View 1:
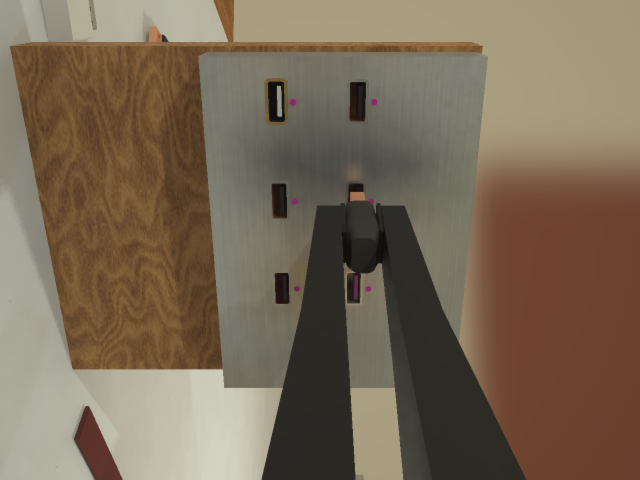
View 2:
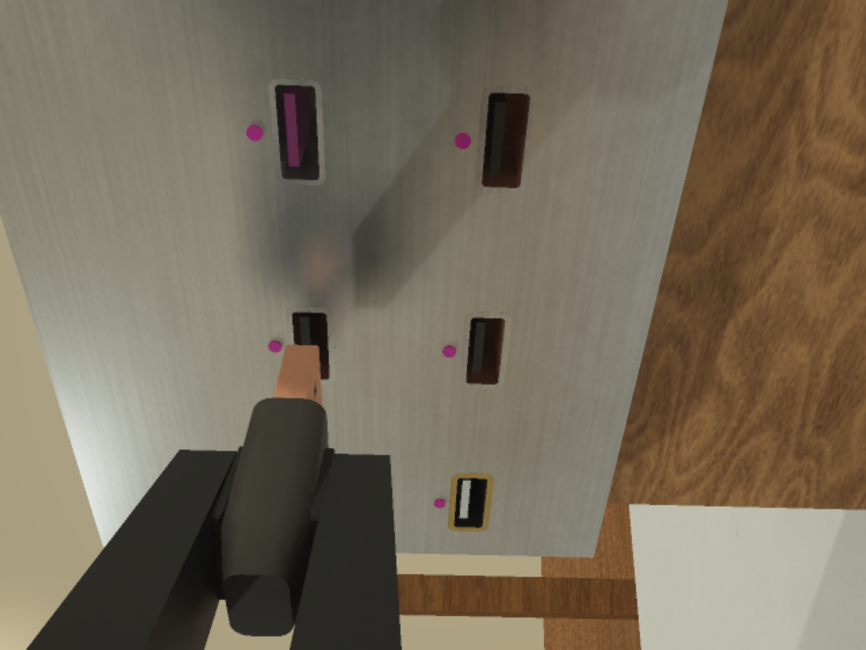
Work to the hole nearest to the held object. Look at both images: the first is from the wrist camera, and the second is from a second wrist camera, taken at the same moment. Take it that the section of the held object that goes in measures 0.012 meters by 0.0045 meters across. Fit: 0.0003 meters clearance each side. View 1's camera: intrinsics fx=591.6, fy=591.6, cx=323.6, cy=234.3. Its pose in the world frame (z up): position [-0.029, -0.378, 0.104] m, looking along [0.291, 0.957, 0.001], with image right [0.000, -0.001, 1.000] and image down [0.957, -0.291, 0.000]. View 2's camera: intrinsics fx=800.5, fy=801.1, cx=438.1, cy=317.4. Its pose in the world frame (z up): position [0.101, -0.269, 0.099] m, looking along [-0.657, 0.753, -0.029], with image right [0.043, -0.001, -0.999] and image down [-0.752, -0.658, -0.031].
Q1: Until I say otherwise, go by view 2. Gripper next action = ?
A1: It's lined up and straight, so guide it straight in.
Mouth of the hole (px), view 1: [355, 201]
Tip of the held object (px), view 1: [356, 209]
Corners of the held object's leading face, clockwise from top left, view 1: [350, 191], [364, 191], [363, 226], [349, 226]
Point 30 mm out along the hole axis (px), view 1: [360, 235]
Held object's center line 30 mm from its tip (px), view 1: [362, 245]
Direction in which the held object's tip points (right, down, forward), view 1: [0.00, -0.38, 0.92]
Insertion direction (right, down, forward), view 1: [0.00, -0.38, 0.92]
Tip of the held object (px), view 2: [304, 377]
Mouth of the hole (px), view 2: [311, 346]
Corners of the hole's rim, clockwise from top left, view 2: [291, 311], [326, 312], [329, 379], [296, 378]
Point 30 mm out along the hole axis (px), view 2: [279, 502]
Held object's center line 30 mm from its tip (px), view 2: [269, 552]
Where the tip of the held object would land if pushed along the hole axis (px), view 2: [311, 345]
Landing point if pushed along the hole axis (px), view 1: [355, 201]
